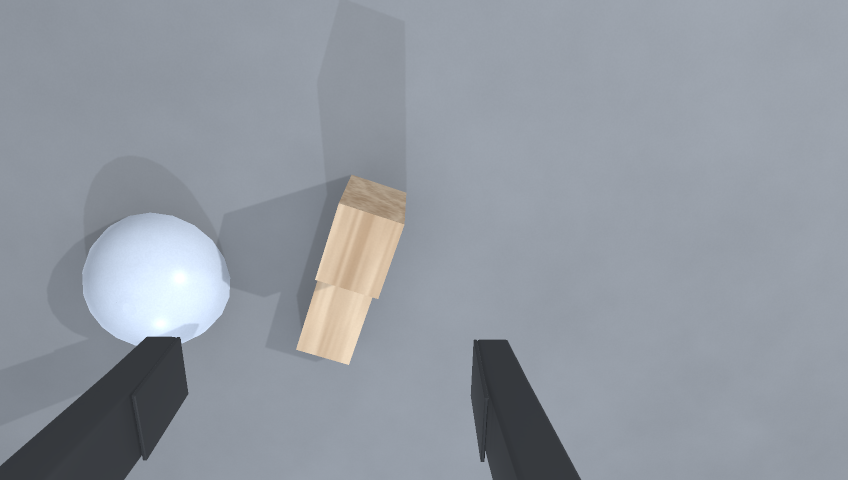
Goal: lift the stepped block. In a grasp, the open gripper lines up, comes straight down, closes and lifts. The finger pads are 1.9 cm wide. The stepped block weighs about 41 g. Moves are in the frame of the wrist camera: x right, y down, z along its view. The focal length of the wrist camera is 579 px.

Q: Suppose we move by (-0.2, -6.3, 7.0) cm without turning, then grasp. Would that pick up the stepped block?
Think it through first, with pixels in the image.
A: Open fingertips: (249, 177) and (452, 179)
Their height above the table: 2.9 cm
Way in: clear.
The fingers overlap it by 1.9 cm from their tips.
They only catch its edge, so the first finger pushes it aside.
Answer: No

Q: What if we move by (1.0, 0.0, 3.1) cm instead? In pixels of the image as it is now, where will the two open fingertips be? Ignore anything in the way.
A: (250, 346) and (493, 348)

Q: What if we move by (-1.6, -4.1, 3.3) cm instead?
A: (176, 230) and (418, 233)

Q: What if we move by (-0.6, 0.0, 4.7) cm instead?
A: (220, 338) and (446, 340)

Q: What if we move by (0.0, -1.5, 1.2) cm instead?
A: (200, 309) and (468, 312)
